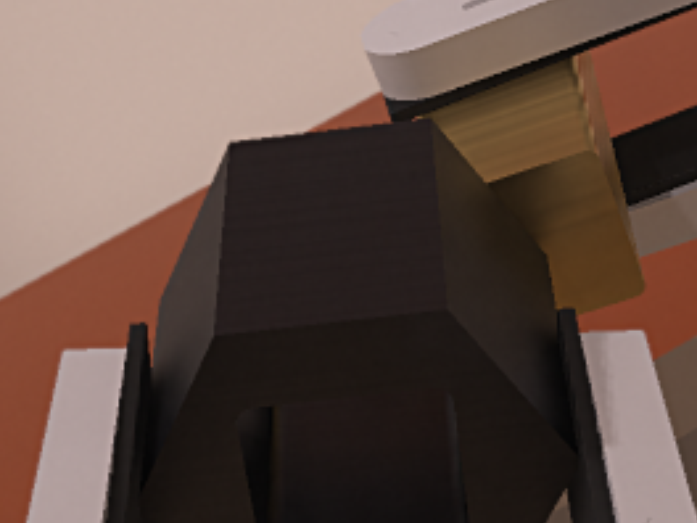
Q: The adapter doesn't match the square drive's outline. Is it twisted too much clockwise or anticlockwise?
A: clockwise
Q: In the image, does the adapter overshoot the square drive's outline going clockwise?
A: Yes.
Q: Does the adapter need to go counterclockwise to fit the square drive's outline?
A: Yes
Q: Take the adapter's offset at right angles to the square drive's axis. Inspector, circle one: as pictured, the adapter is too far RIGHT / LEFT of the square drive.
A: Left
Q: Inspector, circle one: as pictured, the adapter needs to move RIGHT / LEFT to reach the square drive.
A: Right
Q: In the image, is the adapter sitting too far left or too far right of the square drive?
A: Left
